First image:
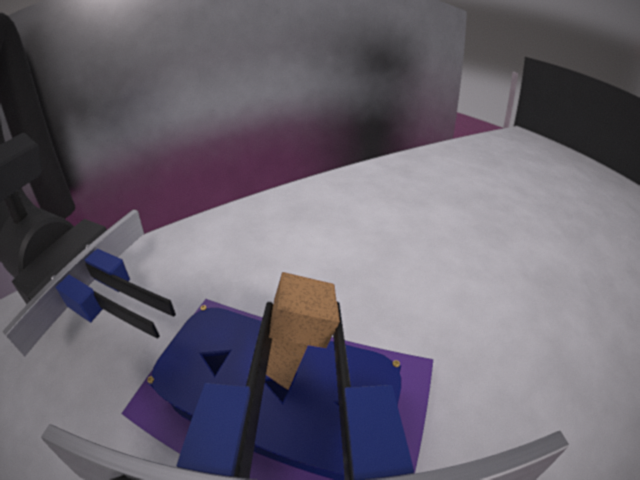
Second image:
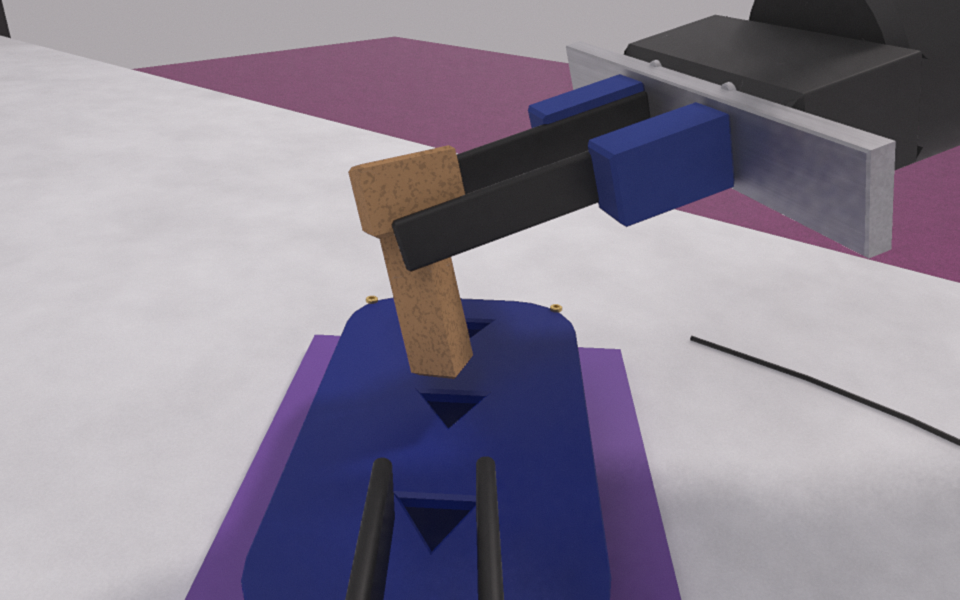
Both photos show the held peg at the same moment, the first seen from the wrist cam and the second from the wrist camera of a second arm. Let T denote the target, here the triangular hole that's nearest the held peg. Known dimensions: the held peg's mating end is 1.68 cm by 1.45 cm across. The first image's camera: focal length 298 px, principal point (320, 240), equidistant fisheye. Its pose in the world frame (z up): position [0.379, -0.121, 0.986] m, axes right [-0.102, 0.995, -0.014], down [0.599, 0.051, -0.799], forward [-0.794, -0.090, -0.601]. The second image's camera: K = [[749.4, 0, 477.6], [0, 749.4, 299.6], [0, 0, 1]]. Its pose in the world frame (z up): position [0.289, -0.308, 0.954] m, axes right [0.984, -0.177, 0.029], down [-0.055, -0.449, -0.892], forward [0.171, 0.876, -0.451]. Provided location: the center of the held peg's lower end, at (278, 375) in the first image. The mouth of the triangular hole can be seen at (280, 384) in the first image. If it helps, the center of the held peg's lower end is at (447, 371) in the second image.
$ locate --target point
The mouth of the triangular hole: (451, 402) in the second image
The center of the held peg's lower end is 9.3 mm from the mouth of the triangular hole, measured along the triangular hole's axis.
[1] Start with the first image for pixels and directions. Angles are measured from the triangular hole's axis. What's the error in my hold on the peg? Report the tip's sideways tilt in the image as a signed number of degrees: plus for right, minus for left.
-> -20°
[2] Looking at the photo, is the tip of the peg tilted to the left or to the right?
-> To the left.
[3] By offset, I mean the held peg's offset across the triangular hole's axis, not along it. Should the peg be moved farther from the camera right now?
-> No
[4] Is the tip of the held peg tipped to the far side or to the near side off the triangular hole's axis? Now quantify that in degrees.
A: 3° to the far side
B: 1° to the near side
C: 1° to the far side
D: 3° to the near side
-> D
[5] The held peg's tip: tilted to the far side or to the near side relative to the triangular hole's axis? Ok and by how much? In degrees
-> near side, 3°
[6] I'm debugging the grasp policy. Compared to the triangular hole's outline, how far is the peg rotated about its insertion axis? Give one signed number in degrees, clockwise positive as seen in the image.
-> -20°
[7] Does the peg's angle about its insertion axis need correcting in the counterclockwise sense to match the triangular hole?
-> No.
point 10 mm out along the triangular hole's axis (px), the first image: (277, 376)
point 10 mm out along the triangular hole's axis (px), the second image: (452, 369)
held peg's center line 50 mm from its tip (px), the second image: (402, 175)
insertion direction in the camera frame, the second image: [-0.03, 0.89, 0.45]
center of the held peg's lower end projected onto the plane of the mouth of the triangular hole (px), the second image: (447, 402)
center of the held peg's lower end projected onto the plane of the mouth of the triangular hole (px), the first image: (280, 383)
